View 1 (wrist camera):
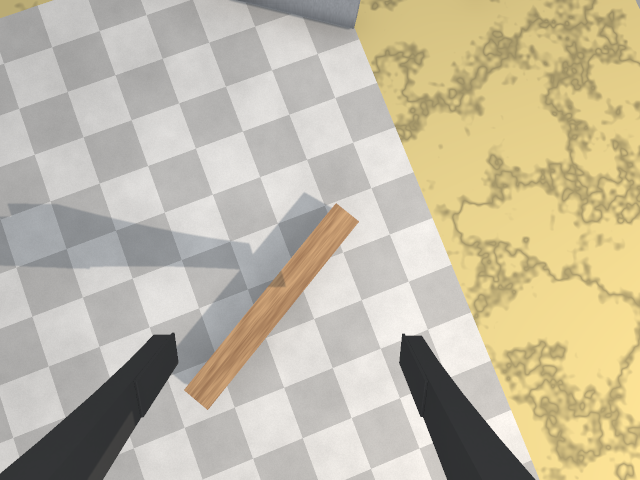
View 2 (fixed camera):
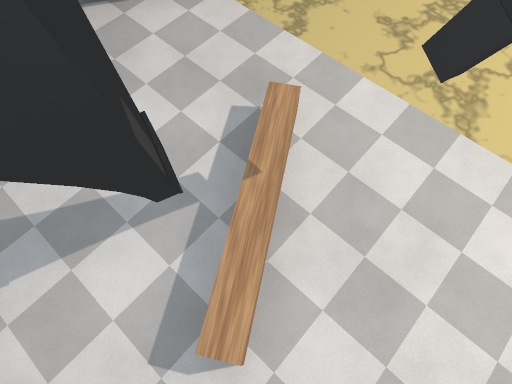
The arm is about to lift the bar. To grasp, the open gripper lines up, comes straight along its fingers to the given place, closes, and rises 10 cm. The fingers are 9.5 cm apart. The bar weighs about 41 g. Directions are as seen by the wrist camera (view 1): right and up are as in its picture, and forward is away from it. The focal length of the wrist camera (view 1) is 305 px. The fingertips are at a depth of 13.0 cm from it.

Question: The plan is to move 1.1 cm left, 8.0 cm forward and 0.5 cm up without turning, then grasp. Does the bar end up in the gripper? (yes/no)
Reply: yes
